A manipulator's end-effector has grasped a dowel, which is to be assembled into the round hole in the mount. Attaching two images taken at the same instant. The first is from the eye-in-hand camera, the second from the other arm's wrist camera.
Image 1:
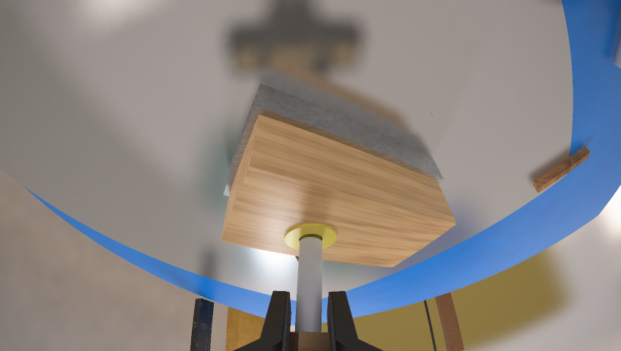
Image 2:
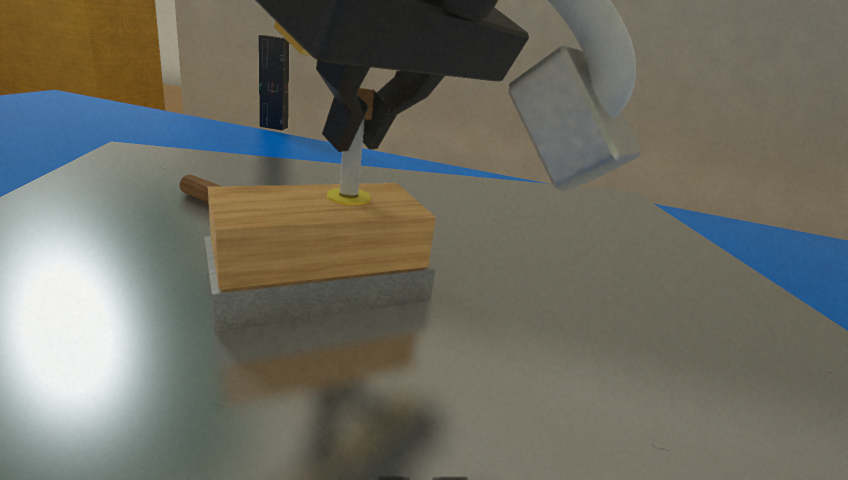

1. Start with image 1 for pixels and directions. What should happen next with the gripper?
Swing the dowel's rear end 4.9 degrees to the right and 4.4 degrees toward the viewer, pivoting on its tip. Then guide it straight in.
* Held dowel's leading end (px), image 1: (311, 240)
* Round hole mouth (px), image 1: (310, 239)
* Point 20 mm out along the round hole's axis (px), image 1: (313, 285)
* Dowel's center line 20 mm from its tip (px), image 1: (309, 287)
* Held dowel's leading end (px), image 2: (348, 193)
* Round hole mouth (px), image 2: (348, 194)
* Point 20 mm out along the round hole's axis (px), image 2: (351, 156)
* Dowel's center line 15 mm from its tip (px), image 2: (351, 164)
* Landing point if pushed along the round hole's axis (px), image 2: (348, 194)
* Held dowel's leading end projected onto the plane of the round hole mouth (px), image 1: (311, 239)
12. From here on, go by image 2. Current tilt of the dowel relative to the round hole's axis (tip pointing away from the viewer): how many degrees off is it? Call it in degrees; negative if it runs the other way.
-6.6
